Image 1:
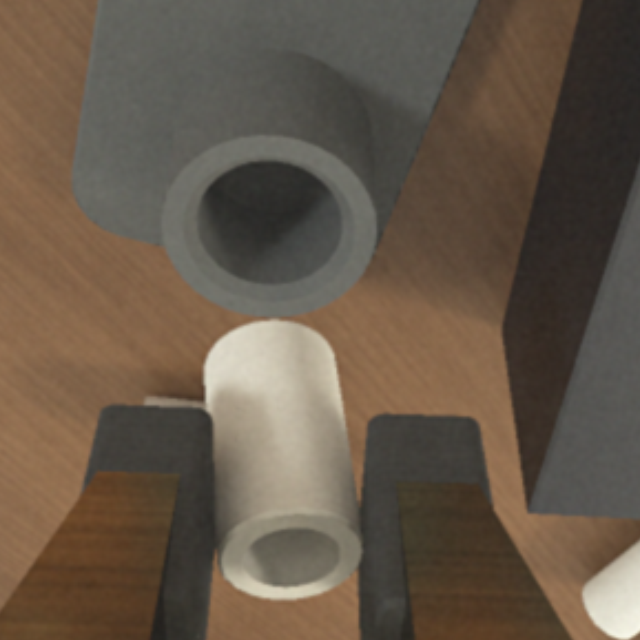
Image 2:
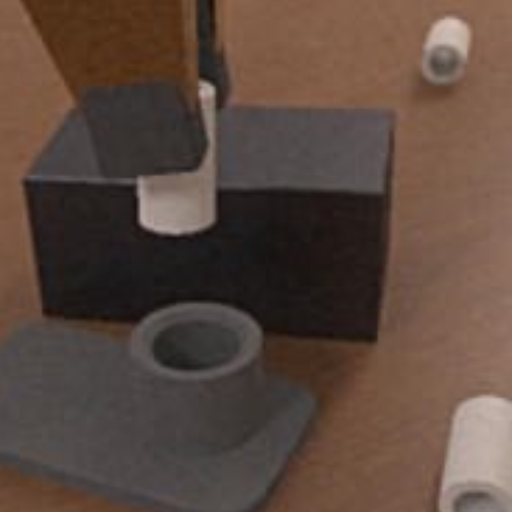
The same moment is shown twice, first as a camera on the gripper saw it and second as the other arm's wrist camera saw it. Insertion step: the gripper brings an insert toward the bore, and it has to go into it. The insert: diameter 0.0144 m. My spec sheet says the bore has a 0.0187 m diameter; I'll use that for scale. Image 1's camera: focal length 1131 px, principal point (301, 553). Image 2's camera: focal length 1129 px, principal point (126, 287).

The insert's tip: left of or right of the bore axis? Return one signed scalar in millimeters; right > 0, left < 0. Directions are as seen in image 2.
-2.0
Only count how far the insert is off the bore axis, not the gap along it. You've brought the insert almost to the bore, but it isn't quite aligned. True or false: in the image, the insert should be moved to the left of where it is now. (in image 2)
False
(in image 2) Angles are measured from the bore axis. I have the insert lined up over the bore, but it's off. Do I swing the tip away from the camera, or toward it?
Away from the camera.
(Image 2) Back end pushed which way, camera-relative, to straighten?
Toward the camera.
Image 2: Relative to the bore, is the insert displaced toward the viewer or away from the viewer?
Away from the viewer
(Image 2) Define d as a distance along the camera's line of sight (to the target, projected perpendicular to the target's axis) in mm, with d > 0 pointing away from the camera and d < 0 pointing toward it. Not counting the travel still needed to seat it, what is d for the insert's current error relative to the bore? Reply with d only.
1.5
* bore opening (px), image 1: (269, 233)
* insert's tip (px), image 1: (270, 370)
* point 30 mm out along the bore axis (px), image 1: (259, 398)
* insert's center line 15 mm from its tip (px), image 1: (282, 473)
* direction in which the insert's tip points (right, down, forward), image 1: [-0.10, -0.79, 0.60]
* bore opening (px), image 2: (195, 339)
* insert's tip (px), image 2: (177, 218)
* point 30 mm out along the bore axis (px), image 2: (187, 212)
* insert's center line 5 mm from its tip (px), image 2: (176, 194)
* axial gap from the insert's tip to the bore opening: 28.0 mm
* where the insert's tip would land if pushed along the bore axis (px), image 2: (185, 335)
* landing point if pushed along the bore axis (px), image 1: (277, 218)
